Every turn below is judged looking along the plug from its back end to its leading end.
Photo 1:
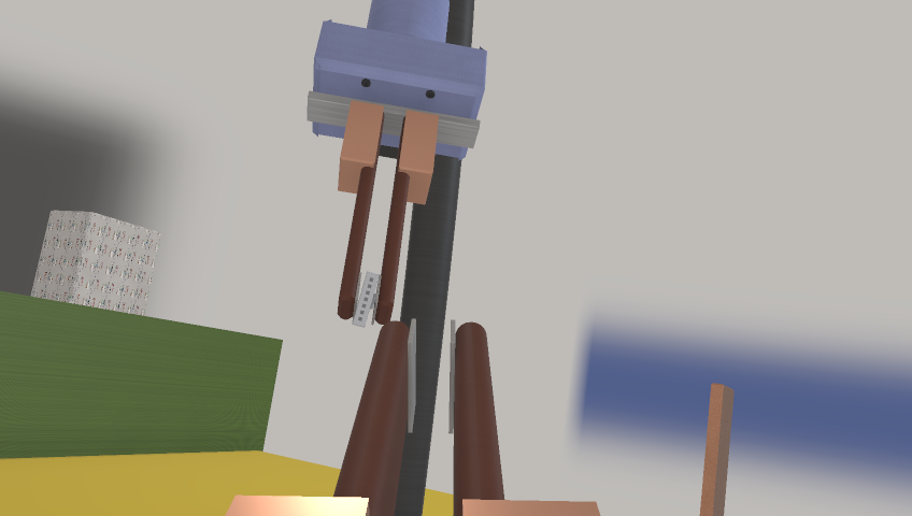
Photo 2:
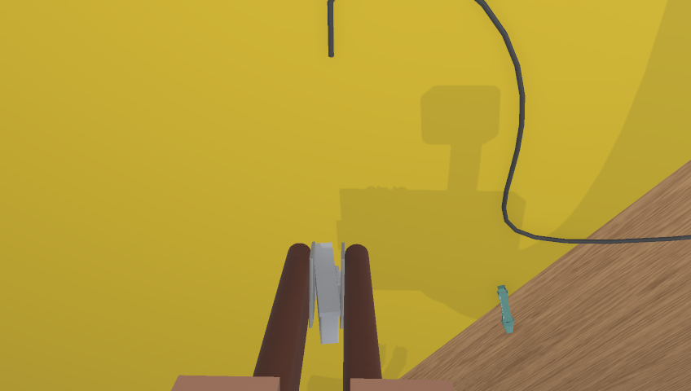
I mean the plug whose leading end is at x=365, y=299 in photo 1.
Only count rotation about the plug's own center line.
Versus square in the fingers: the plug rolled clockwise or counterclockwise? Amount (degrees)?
7° counterclockwise
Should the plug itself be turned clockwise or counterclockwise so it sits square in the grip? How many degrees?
7° clockwise
